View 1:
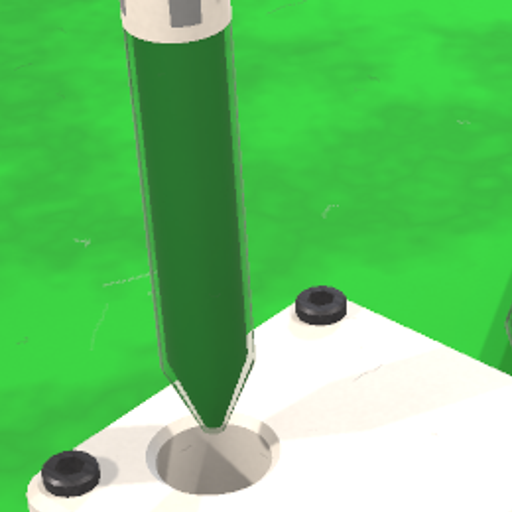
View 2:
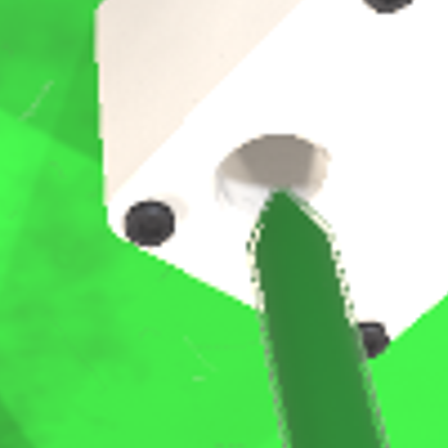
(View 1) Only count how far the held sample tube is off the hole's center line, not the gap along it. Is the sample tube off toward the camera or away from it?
away
